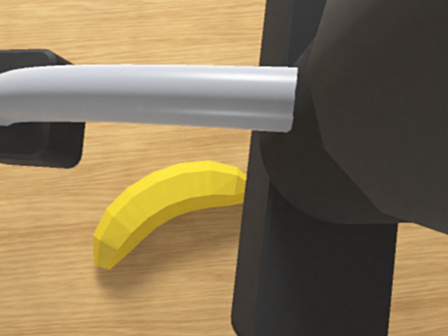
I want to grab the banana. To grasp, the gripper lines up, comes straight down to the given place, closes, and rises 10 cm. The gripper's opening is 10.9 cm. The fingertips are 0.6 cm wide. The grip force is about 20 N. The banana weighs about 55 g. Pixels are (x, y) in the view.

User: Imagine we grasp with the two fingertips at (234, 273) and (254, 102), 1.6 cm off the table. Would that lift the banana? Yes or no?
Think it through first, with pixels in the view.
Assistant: Way in: clear.
The fingers overlap it by 0.3 cm from their tips.
They meet a corner or a slope.
That's too steep for friction to hold.
Answer: No
